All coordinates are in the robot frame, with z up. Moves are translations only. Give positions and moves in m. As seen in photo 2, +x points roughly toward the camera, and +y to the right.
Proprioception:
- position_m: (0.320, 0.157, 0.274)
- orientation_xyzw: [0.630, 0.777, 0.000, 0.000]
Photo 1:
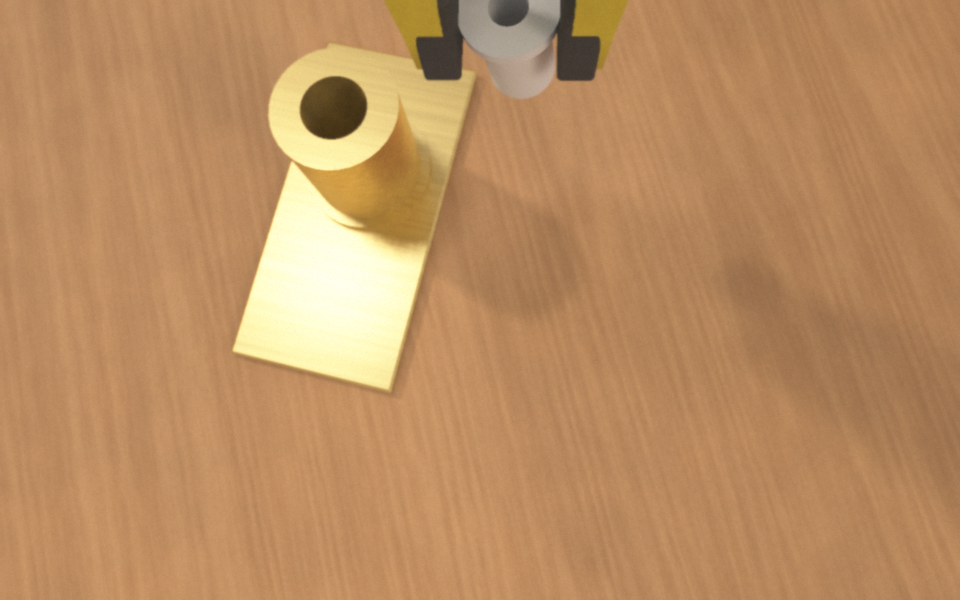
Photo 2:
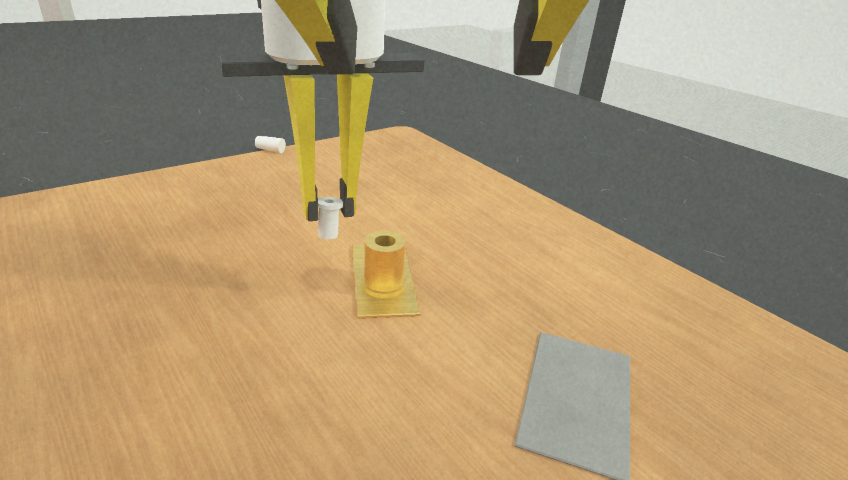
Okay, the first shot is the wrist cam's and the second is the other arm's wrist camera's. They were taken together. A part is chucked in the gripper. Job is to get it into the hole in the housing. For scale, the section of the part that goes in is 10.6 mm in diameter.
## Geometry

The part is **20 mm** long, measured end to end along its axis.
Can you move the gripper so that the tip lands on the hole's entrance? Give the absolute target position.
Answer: (0.311, 0.189, 0.264)
